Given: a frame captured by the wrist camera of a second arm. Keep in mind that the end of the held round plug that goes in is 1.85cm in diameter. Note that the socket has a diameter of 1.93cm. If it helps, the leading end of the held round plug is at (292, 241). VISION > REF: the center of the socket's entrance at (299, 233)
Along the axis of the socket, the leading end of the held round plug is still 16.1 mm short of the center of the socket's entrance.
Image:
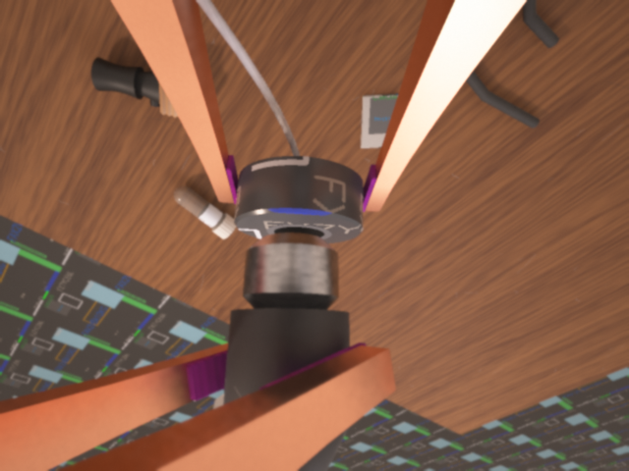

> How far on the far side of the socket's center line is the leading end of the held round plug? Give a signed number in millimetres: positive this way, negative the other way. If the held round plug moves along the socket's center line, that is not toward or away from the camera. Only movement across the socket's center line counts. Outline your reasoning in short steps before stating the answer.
Tip at (292, 241), socket at (299, 233)
Gap along the axis ≈ 16.1 mm
Pushed straight in, it lands at (297, 168)
Its miss has a component of 59.5 px nearer to the camera
Scale that way ≈ 1.05 px/mm
Offset = 59.5 / 1.05 = 56.7 mm
=> -56.7
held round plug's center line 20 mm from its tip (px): (289, 345)
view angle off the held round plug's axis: 75 deg
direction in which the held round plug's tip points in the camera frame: [0.01, -0.96, 0.28]
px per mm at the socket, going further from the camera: 0.6
